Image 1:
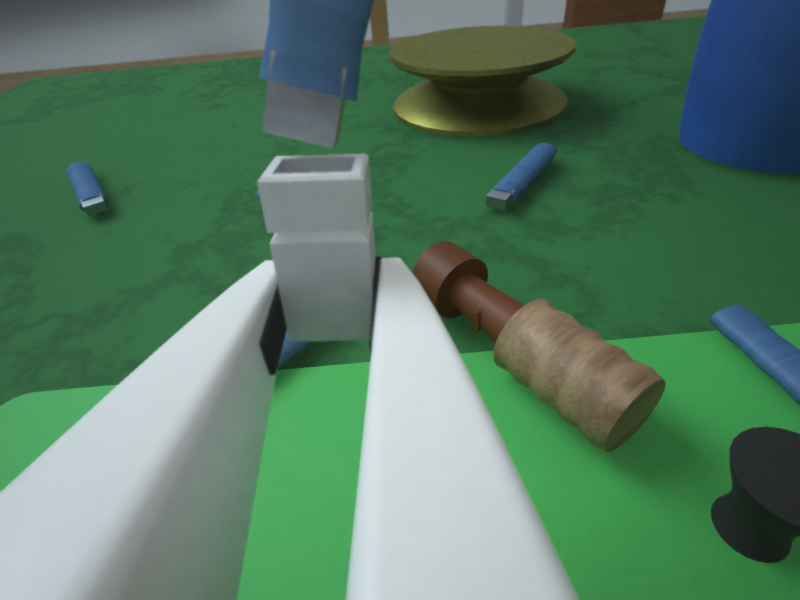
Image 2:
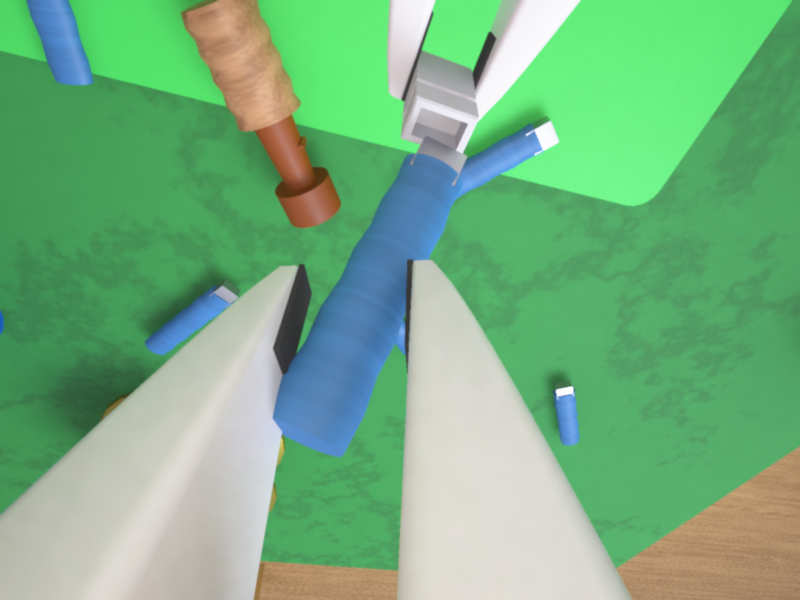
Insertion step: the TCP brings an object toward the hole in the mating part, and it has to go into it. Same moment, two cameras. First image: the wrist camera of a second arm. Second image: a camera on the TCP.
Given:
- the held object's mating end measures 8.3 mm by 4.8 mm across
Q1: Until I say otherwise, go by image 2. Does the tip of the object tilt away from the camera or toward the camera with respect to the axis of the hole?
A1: Toward
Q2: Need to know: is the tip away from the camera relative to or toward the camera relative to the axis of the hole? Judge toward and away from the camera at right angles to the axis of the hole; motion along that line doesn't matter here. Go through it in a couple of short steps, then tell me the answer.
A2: Image 2: tip at [442, 155], hole at [439, 129]
Image 1: tip at [301, 139], hole at [315, 164]
Let g be the gap along the axis, d the offset away from image 2's camera, and s the offset to the right in image 2
s ≈ 0.4 mm
In image 2 it looks 4.4 mm out along the axis: 0.45 g + 0.89 d = 4.4
In image 1 it looks 3.1 mm out along the axis: 0.95 g + 0.29 d - 0.06 s = 3.1
Solving: g = 2.1 mm, d = 3.9 mm
=> Away
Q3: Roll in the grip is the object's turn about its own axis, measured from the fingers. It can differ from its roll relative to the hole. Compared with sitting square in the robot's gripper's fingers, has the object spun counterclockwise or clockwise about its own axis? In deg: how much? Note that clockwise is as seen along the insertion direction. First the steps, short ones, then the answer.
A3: Across its tip, its midline runs from [422, 145] to [461, 164]
Square in the fingers, that would run from [421, 151] to [463, 158]
So it's rolled about 21° clockwise
=> Clockwise, 21°
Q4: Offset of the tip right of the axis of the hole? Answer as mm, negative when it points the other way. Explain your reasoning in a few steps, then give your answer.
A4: Tip at [442, 155], hole at [439, 129]
Gap along the axis ≈ 2.0 mm
Pushed straight in, it lands at [442, 149]
Its miss has a component of 2.2 px right
Scale that way ≈ 5.54 px/mm
Offset = 2.2 / 5.54 = 0.4 mm
=> 0.4
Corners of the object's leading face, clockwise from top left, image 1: [264, 132], [273, 130], [336, 145], [331, 147]
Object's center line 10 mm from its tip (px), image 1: [314, 47]
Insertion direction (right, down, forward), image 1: [0.03, 0.83, 0.56]
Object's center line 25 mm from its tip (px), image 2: [393, 252]
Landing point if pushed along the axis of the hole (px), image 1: [304, 156]
